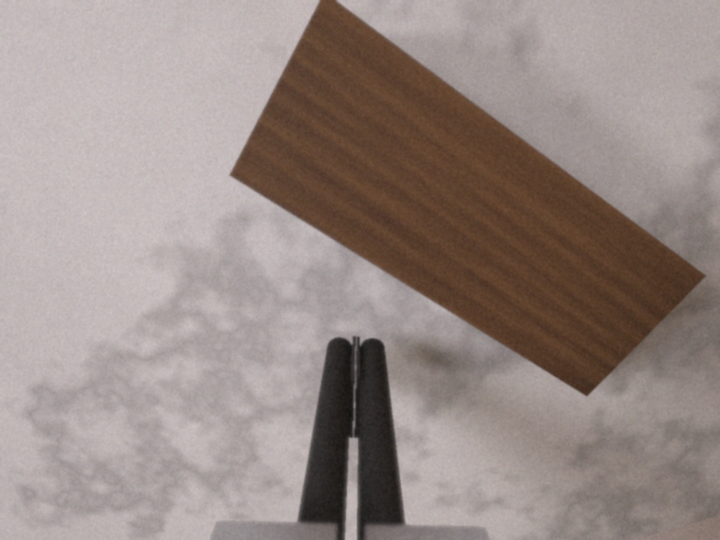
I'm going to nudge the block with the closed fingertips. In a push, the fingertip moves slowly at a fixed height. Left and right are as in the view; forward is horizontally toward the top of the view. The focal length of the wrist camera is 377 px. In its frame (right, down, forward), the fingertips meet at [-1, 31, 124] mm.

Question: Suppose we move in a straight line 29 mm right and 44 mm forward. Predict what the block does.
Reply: It slides along with almost no turn.

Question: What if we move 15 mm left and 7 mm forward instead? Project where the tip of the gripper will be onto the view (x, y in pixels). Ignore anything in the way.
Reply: [309, 344]

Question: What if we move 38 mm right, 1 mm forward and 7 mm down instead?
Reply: [464, 350]
